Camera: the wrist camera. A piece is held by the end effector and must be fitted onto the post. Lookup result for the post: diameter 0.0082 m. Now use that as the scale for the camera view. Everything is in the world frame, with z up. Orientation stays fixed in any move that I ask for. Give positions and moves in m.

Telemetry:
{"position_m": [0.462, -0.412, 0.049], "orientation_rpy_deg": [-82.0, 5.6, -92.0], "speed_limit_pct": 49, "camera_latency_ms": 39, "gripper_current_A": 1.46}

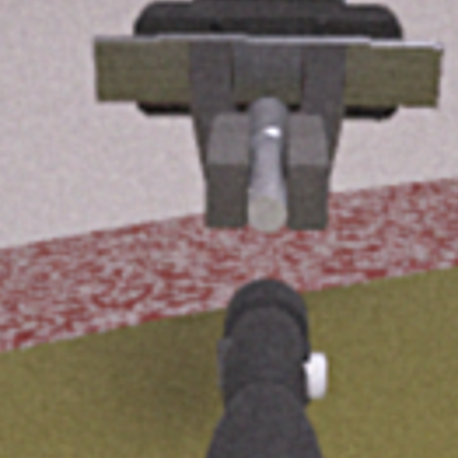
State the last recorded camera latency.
39 ms

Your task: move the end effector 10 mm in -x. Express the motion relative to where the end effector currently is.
[-0.010, 0.000, 0.000]
